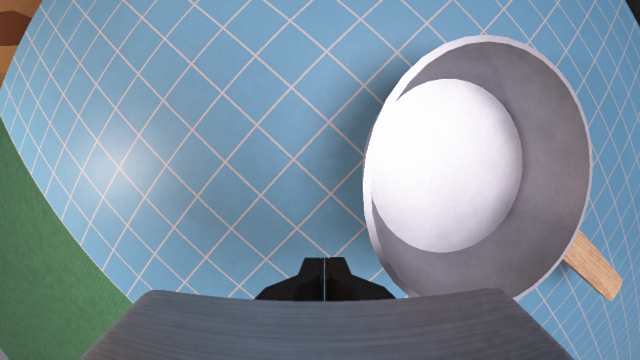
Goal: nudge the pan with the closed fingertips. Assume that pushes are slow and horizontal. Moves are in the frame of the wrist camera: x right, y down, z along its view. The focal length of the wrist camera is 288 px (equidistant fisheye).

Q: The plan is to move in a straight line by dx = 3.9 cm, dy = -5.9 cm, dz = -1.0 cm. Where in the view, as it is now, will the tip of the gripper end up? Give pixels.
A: (410, 152)

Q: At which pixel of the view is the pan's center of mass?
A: (477, 178)

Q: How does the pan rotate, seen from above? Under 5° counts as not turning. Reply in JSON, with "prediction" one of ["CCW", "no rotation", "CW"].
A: {"prediction": "CW"}

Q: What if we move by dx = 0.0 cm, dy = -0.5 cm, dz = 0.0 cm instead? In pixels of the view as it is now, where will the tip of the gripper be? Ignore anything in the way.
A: (324, 263)

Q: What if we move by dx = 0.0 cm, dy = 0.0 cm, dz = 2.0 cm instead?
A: (324, 262)

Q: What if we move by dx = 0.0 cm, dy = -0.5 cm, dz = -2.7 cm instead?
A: (325, 283)

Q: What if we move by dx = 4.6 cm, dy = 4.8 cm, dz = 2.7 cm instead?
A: (395, 327)

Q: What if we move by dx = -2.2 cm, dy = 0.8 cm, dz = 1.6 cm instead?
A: (283, 276)

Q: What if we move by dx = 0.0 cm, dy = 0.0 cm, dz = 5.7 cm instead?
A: (323, 247)

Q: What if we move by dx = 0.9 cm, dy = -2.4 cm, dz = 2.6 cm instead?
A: (339, 218)

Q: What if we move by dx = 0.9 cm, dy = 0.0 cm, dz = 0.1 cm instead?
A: (342, 272)
